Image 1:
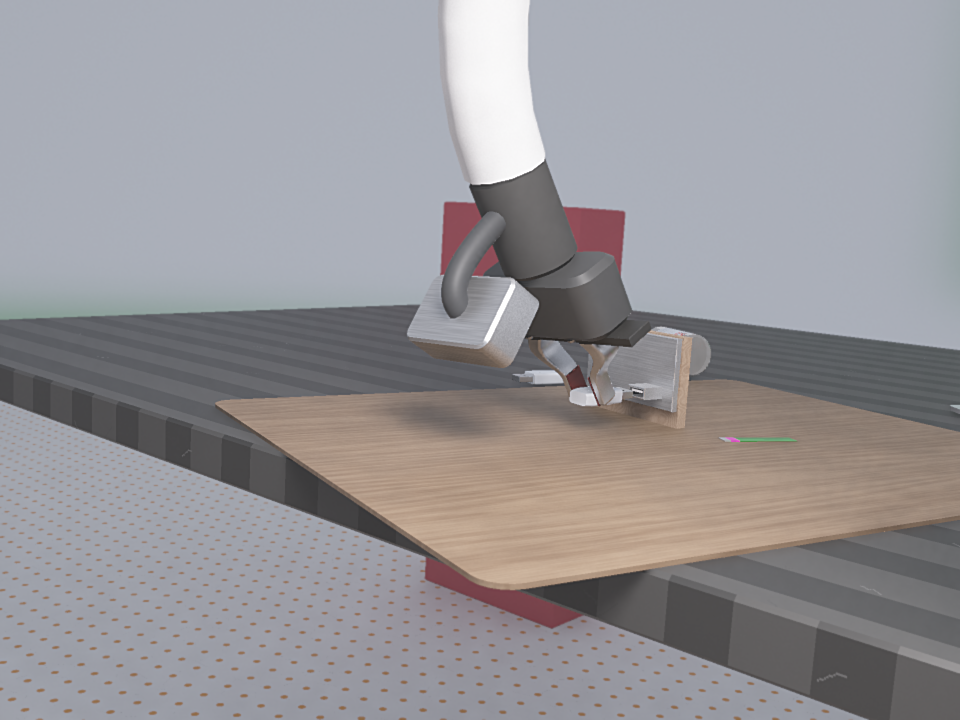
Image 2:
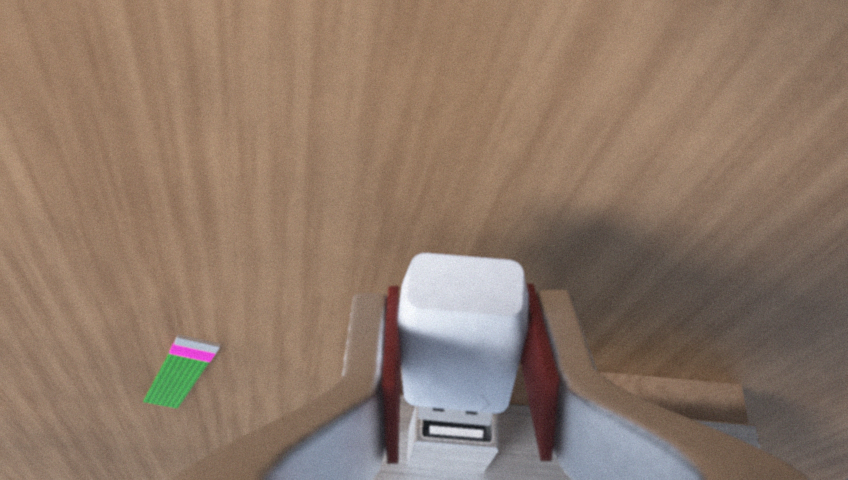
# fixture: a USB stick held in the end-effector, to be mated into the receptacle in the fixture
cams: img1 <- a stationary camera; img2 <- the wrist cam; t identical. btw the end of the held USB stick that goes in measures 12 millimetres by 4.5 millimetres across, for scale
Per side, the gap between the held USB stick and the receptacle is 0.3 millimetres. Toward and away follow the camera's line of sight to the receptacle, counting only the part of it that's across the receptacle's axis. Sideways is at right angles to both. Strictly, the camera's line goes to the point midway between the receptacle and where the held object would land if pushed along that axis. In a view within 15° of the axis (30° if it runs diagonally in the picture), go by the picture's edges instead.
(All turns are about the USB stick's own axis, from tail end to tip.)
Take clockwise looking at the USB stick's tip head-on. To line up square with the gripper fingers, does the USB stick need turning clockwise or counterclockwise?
clockwise
